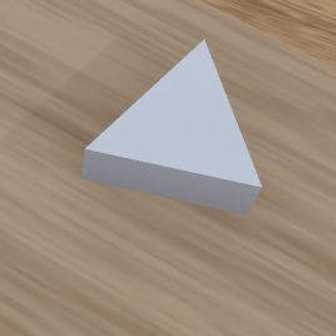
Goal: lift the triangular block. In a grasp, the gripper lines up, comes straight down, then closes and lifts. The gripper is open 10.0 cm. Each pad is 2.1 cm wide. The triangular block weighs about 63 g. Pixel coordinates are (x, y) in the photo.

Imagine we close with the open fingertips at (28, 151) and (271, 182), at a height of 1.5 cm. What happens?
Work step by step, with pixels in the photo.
Way in: clear.
The fingers overlap it by 1.9 cm from their tips.
Width at the pads: 6.8 cm
Once gripped, the pads press on it about 10° from head-on.
Weight: about 63 g
Center of mass: (178, 139), 1.5 cm horizontally from the middle of where it's gripped
The pads can hold that.
Answer: It's held firmly, and lifts cleanly.
